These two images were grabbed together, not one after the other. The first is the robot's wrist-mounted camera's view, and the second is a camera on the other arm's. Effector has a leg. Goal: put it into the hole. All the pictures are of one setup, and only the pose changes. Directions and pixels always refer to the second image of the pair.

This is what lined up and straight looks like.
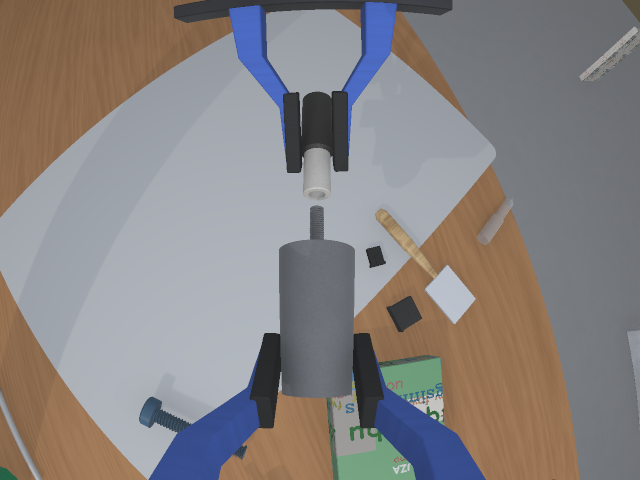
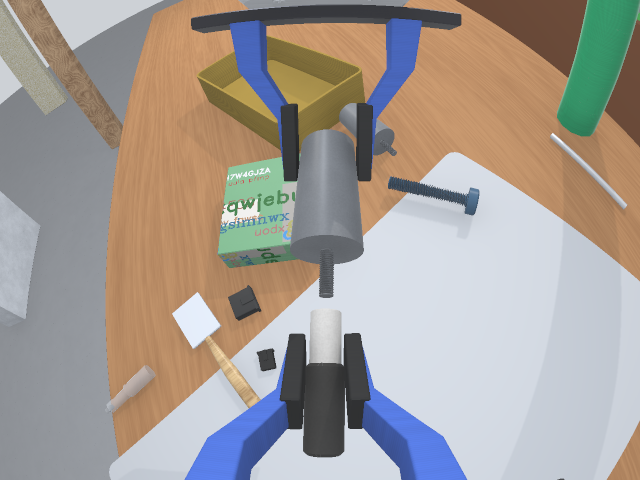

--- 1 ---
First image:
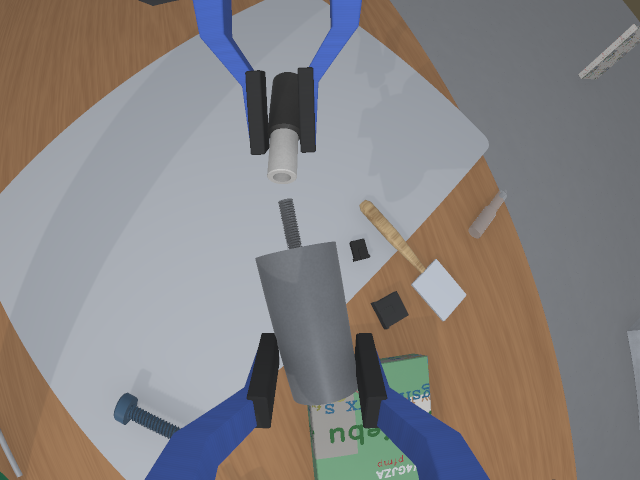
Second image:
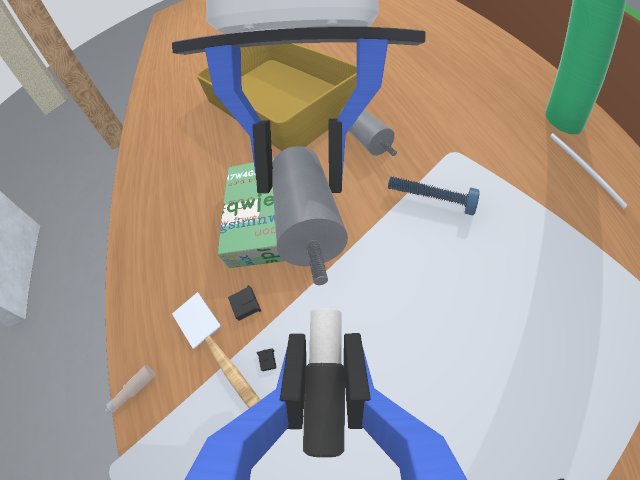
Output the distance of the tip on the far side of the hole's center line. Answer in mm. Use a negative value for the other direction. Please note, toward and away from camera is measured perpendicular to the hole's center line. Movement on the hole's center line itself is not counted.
-2.7

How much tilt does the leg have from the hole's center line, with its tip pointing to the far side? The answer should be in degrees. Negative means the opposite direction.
-16

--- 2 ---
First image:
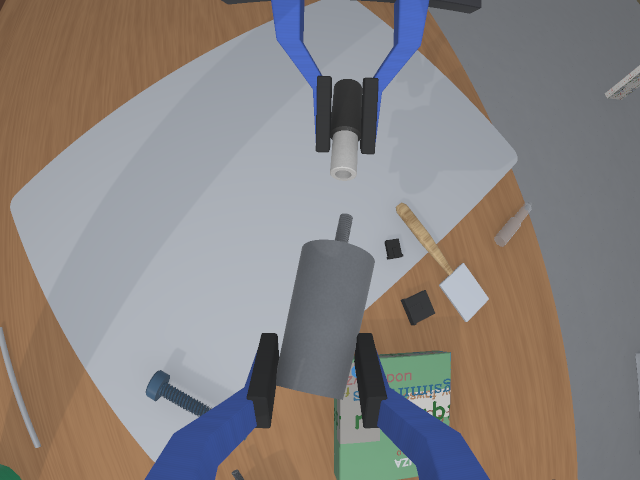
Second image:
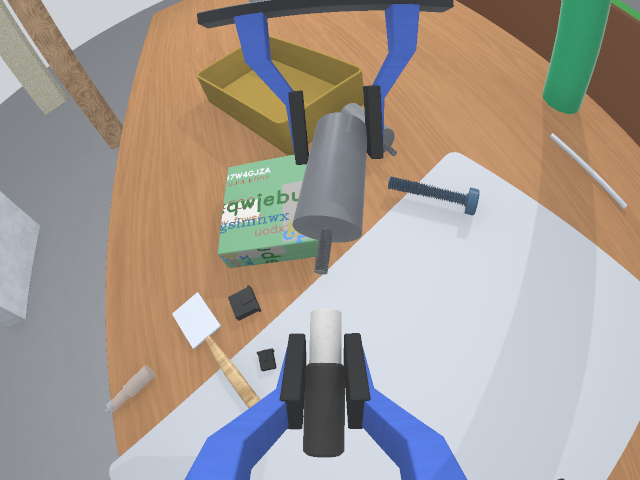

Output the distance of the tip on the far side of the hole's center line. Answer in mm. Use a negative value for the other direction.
5.2

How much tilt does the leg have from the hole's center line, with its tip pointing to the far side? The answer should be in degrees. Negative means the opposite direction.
6
